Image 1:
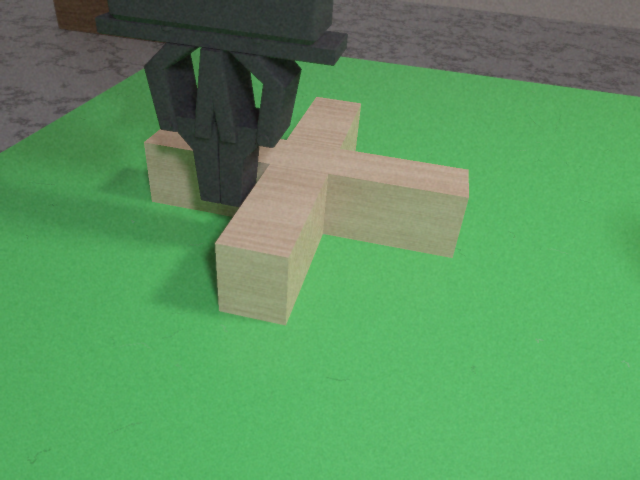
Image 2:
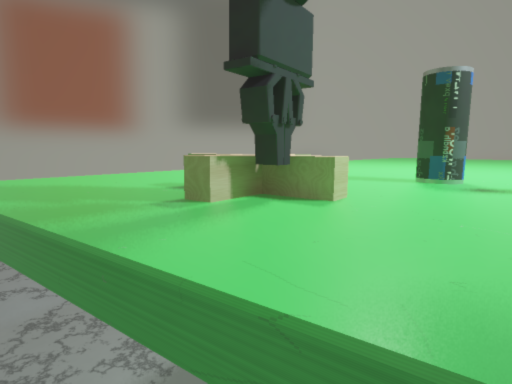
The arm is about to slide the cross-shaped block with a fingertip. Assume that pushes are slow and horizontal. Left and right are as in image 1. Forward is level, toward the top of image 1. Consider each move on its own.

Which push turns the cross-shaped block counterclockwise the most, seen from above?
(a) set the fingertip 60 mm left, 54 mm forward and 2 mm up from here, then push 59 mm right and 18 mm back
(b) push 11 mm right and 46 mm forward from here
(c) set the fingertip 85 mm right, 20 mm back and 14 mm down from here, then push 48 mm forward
(c)

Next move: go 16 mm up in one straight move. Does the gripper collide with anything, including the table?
No

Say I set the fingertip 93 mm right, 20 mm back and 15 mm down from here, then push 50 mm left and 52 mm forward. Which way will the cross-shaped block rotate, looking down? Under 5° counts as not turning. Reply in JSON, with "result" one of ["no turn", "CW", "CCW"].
{"result": "CCW"}

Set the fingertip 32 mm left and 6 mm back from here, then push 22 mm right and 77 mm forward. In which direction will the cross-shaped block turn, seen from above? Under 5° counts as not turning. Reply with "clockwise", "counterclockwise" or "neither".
clockwise

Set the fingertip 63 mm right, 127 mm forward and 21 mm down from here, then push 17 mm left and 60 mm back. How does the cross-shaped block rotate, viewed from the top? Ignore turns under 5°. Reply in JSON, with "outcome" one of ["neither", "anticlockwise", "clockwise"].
{"outcome": "neither"}

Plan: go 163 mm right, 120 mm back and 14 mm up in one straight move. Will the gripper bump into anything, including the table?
Yes

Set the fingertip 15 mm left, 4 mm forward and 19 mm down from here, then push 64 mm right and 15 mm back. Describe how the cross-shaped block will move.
It slides, and turns counterclockwise by about 30° (seen from above).

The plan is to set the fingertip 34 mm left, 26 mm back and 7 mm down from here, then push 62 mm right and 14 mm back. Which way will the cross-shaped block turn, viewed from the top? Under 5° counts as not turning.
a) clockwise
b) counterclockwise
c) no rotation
b

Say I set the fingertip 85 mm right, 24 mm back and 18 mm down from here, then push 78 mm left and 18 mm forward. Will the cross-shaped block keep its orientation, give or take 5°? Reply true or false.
false

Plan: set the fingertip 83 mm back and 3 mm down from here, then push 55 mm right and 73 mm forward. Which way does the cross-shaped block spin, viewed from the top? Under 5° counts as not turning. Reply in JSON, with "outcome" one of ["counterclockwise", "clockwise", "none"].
{"outcome": "counterclockwise"}
